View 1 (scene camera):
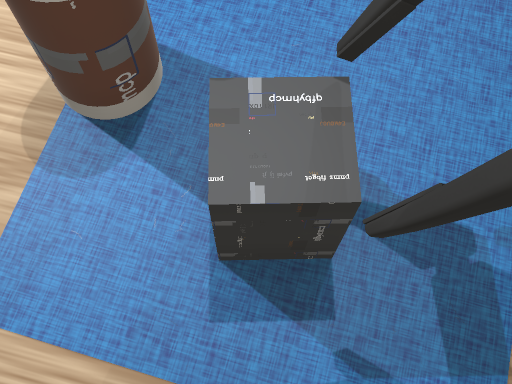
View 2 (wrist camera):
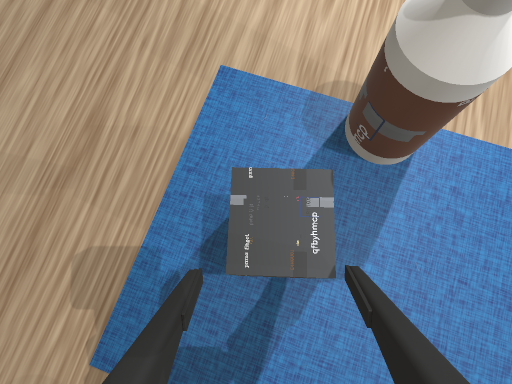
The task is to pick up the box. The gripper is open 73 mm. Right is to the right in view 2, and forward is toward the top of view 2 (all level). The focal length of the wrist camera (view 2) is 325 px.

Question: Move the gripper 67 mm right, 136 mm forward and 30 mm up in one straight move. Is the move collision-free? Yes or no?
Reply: No

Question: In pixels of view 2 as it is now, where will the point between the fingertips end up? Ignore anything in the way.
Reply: (398, 6)

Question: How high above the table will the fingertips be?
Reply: 124 mm

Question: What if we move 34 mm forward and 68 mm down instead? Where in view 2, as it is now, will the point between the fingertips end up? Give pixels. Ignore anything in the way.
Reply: (271, 228)

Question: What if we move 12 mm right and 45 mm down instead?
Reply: (291, 274)
